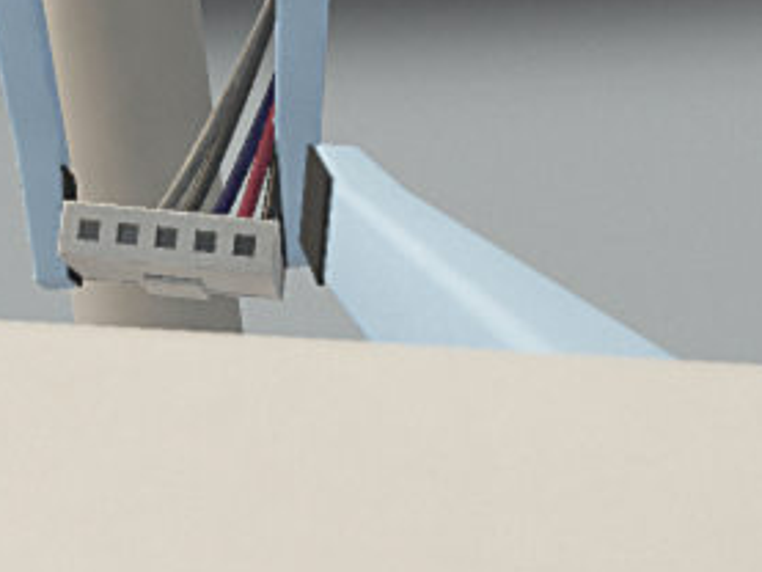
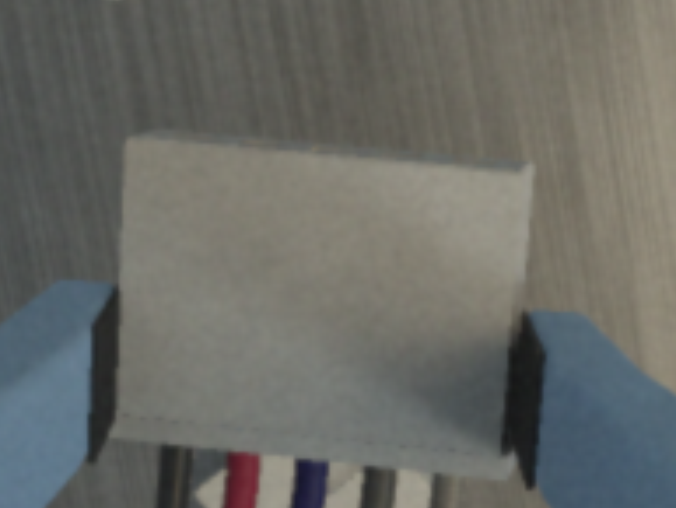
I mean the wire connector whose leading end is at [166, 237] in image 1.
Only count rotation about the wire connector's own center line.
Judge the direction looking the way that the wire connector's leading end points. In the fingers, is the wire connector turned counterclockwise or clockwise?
Counterclockwise
